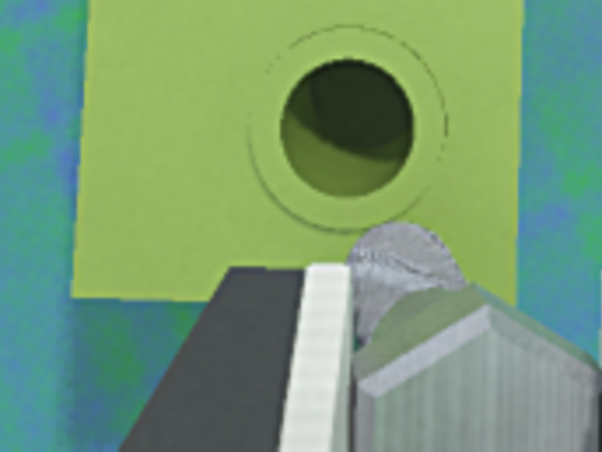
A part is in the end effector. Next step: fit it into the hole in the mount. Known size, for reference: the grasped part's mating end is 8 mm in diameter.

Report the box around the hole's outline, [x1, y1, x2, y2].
[280, 58, 414, 197]
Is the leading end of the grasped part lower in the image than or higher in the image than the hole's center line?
Lower
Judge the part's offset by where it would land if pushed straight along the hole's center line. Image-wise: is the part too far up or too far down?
Too far down
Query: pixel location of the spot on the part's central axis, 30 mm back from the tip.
(461, 415)
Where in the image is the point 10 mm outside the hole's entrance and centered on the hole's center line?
(336, 150)
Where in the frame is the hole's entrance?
(347, 127)
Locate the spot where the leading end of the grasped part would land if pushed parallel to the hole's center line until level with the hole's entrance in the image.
(397, 276)
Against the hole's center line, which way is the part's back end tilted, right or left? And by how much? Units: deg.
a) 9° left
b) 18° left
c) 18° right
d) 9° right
d
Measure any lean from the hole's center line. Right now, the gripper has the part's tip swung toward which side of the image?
Left
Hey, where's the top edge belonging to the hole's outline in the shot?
(348, 58)
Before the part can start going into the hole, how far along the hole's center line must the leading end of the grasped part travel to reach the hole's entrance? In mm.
Can't tell exactly from nearly end-on: roughly 0 to 12 mm. A look from the side would help.
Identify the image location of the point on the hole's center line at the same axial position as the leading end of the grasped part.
(346, 129)
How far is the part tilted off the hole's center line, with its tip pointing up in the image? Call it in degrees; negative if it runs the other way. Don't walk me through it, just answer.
0
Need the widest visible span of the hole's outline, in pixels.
140 px
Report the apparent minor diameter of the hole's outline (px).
134 px
